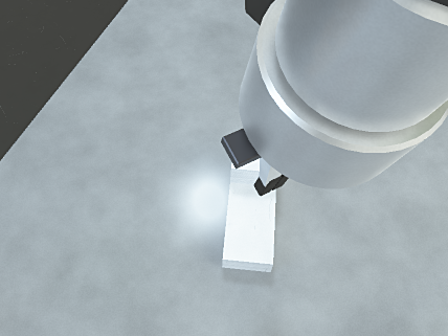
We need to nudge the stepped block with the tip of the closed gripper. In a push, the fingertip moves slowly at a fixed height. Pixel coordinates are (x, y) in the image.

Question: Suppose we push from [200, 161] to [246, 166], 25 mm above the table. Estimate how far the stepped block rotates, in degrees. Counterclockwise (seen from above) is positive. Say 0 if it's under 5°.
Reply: -22
